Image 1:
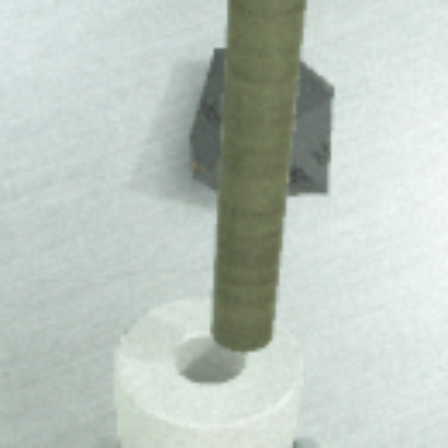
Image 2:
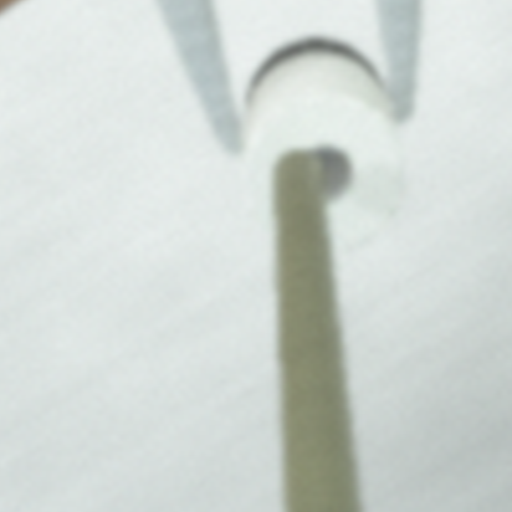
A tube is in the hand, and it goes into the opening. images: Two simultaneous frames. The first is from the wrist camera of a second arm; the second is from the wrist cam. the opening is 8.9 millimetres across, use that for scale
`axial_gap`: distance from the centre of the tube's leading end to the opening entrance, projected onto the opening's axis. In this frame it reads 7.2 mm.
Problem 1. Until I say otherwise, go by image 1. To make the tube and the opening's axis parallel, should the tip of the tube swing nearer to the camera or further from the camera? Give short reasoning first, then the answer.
If it were straight, the tube would be seen about 47° from end-on
It's seen about 50° from end-on
Its back end leans 50 - 47 = 3° further from the camera, so its tip points nearer to the camera
Final answer: further

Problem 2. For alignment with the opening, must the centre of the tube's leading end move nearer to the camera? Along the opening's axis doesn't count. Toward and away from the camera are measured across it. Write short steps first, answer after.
Image 1: tip at (242, 331), opening at (208, 357)
Image 2: tip at (297, 174), opening at (324, 176)
Let g be the gap along the axis, d the offset away from image 1's camera, and s the offset to the right in image 1
s ≈ 3.9 mm
In image 1 it looks 3.2 mm out along the axis: 0.72 g + 0.69 d - 0.01 s = 3.2
In image 2 it looks -0.8 mm out along the axis: 0.27 g + 0.96 d - 0.03 s = -0.8
Solving: g = 7.1 mm, d = -2.7 mm
Final answer: no
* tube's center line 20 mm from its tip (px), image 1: (252, 190)
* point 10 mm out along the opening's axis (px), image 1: (211, 297)
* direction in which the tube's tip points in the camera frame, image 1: [-0.01, 0.72, 0.70]
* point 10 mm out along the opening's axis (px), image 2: (327, 195)
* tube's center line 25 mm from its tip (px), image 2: (302, 235)
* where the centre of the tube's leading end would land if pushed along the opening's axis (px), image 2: (296, 160)
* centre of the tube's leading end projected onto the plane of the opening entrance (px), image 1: (238, 374)

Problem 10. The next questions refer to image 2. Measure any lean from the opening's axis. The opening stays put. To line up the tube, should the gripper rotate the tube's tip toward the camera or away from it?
Rotate the tip 3° away from the camera.

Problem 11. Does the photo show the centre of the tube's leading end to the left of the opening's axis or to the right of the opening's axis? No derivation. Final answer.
left
